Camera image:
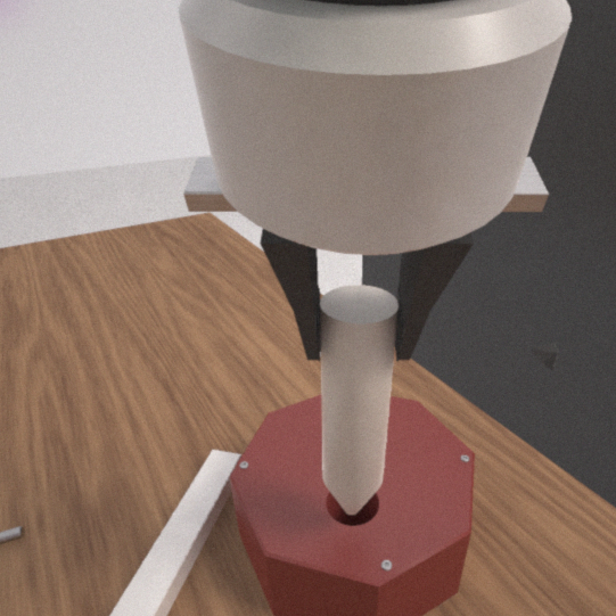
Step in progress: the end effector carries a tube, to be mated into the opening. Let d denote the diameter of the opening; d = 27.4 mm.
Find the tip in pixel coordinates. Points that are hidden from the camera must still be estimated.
[351, 508]
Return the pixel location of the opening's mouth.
[352, 502]
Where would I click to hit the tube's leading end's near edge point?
[351, 514]
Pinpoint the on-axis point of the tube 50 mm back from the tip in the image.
[354, 431]
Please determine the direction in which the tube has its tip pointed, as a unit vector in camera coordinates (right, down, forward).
[-0.01, 0.84, 0.54]
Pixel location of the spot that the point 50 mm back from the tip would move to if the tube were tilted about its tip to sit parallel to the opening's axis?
[352, 429]
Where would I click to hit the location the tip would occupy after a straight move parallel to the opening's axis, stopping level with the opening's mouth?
[351, 526]
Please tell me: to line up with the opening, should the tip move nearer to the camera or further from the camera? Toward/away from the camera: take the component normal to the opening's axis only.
Further
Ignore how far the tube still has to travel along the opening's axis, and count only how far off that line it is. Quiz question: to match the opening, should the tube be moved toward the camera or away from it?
Away from it
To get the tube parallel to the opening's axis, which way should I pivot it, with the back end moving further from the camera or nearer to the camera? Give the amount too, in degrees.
Further, 2 degrees
